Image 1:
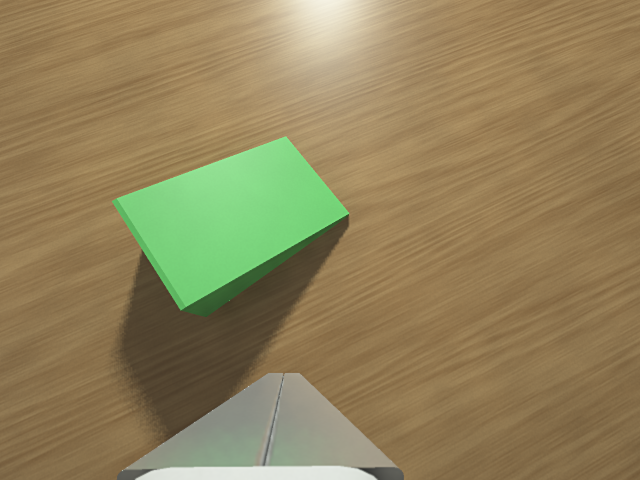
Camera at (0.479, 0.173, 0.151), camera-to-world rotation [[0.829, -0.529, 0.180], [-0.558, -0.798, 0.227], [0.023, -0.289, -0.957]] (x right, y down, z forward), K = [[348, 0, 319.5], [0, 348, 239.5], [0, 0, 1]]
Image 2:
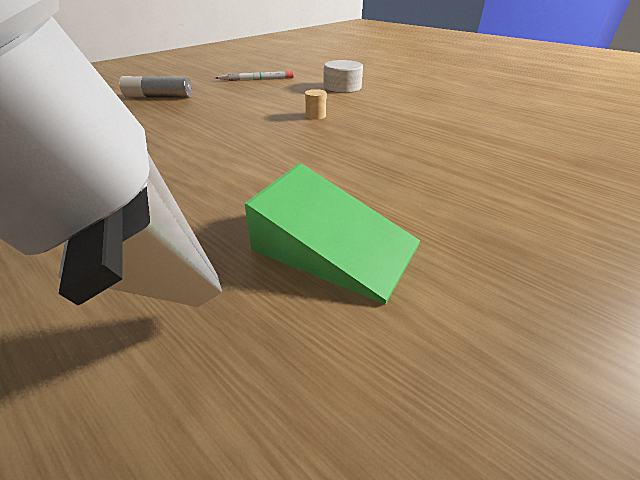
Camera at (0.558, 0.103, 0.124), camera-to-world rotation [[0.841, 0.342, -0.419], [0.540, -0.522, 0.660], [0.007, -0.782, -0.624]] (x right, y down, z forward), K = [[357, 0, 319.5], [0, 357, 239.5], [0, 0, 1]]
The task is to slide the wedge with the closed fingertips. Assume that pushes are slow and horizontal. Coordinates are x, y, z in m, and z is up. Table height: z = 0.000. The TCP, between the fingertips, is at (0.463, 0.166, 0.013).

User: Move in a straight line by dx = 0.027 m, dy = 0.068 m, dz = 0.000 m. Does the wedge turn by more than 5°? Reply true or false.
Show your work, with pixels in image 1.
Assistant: The push goes from (284, 387) to (253, 205).
In image 1, it goes mostly up.
The center of mass is at (224, 227).
The push's line passes right of the center of mass.
Pushing up, right of the center of mass, turns it counterclockwise.
Answer: true

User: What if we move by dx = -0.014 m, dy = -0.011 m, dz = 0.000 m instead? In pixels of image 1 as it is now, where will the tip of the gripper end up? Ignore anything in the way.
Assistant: (266, 440)

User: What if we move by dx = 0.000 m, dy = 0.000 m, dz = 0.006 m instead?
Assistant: (282, 389)

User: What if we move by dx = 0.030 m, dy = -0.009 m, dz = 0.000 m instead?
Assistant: (365, 360)

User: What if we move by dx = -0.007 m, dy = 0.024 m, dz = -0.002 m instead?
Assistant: (236, 341)
